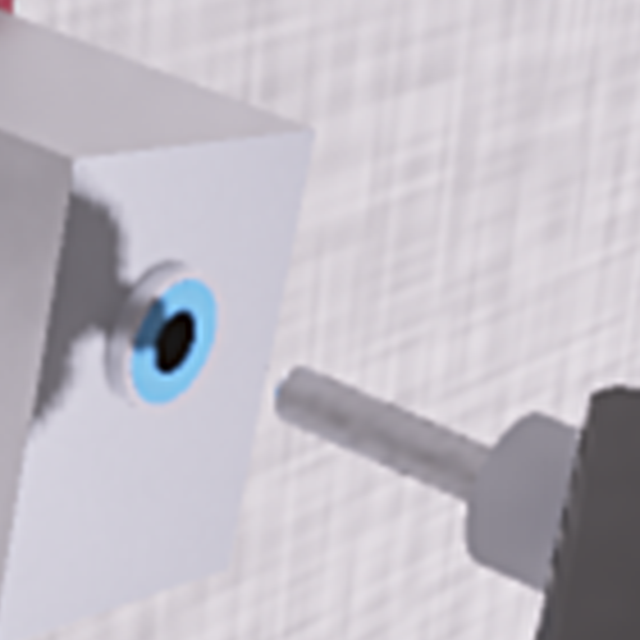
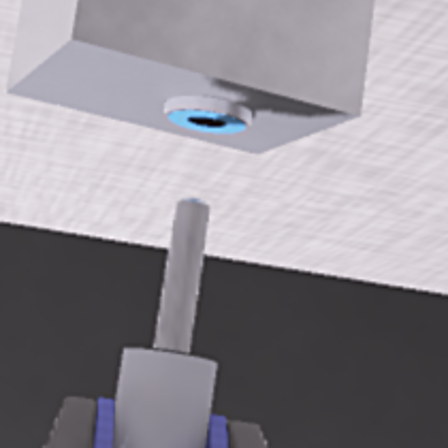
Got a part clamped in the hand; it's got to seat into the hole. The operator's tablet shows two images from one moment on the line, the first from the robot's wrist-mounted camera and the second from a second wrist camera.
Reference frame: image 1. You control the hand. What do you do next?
It's lined up and straight, so push it straight in.
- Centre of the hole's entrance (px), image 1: (174, 342)
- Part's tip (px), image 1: (286, 390)
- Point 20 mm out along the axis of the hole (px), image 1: (415, 446)
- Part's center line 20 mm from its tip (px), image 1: (537, 500)
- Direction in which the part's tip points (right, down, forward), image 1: [-0.83, -0.37, 0.41]
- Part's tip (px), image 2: (194, 200)
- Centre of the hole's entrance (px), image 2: (206, 121)
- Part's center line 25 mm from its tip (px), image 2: (160, 419)
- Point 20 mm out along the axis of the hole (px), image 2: (182, 291)
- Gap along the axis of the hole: 9.3 mm
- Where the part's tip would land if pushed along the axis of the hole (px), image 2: (205, 121)
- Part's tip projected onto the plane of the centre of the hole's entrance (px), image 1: (176, 343)
